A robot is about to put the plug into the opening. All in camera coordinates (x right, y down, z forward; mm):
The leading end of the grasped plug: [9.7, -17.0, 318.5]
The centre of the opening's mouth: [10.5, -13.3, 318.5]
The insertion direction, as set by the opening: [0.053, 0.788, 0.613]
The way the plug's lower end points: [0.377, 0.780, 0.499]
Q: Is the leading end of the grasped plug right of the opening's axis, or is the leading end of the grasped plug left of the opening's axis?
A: left

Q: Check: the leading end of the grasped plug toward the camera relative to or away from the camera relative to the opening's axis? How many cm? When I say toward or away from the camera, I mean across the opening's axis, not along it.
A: away, 0.2 cm

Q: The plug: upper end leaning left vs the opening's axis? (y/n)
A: yes

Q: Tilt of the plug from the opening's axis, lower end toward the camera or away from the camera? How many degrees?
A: toward, 5°
